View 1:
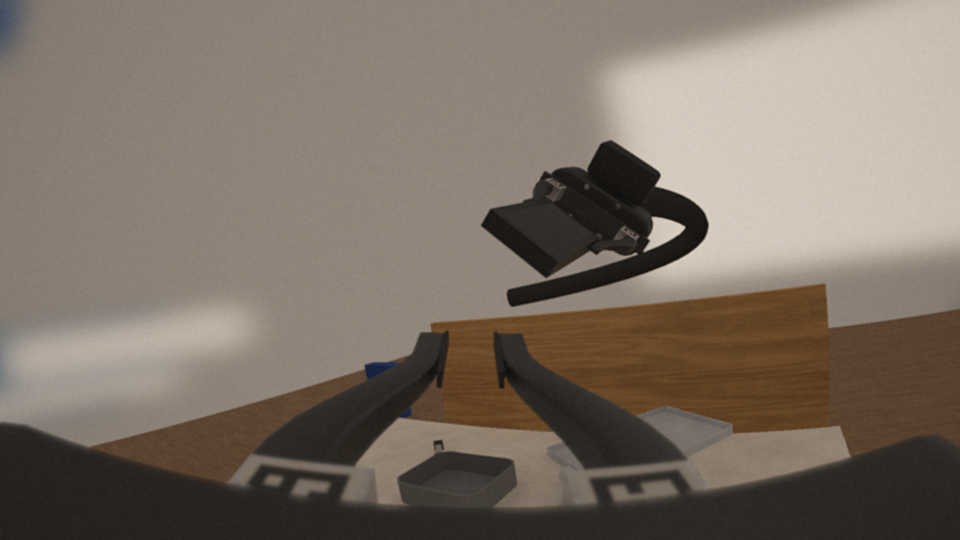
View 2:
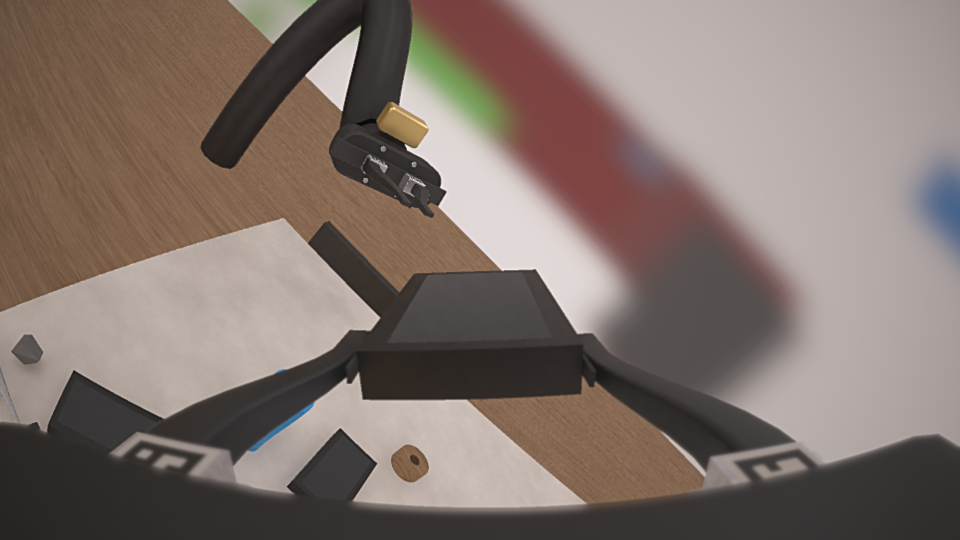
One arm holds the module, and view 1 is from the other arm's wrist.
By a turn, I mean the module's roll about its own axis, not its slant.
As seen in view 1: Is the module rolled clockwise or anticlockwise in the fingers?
Clockwise

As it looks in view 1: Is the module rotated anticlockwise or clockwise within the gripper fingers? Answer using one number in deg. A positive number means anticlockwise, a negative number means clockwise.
-3

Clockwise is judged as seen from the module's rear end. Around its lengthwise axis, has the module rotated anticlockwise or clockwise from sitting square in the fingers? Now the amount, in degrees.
Anticlockwise, 3°
